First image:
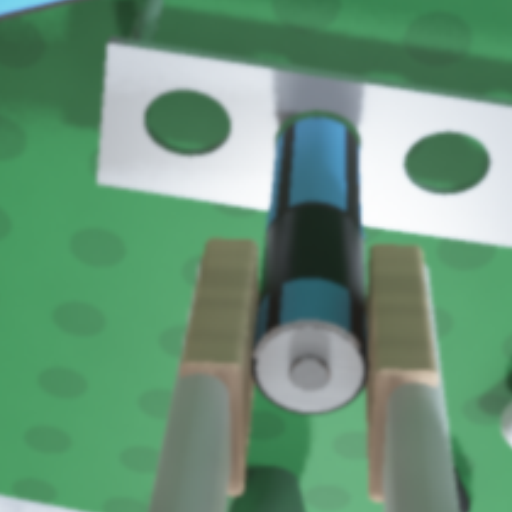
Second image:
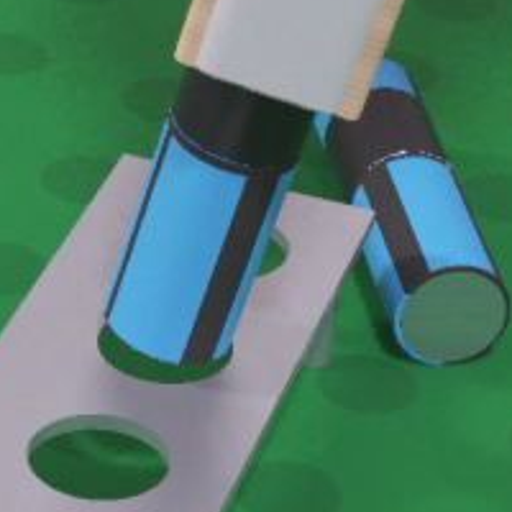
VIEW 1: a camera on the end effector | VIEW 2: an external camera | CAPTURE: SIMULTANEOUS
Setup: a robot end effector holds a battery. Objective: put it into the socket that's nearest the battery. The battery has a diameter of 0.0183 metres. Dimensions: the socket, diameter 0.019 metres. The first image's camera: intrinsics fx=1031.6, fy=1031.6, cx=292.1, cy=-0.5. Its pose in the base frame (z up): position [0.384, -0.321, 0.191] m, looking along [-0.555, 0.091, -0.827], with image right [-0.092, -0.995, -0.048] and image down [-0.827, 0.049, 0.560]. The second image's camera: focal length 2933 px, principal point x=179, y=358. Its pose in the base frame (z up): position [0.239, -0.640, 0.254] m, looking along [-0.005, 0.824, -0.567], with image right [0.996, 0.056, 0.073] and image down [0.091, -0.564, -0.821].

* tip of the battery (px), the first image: x=317, y=154
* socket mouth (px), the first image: x=318, y=144
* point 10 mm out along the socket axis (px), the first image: x=316, y=176
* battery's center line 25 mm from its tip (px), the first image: x=315, y=221
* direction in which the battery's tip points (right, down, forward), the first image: [0.04, -0.37, 0.93]
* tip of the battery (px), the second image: x=166, y=324
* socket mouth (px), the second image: x=165, y=344
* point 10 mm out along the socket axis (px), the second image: x=170, y=284
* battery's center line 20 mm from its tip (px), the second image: x=208, y=209
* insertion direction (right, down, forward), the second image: [-0.07, 0.82, 0.57]
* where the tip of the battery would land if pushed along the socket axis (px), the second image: x=165, y=344
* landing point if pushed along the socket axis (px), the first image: x=318, y=144
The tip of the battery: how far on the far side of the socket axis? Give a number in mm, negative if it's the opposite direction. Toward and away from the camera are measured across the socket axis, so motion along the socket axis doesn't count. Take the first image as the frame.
0
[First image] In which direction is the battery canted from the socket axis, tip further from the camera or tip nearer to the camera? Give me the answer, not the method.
further
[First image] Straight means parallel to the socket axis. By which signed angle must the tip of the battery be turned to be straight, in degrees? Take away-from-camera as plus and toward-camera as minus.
-12°
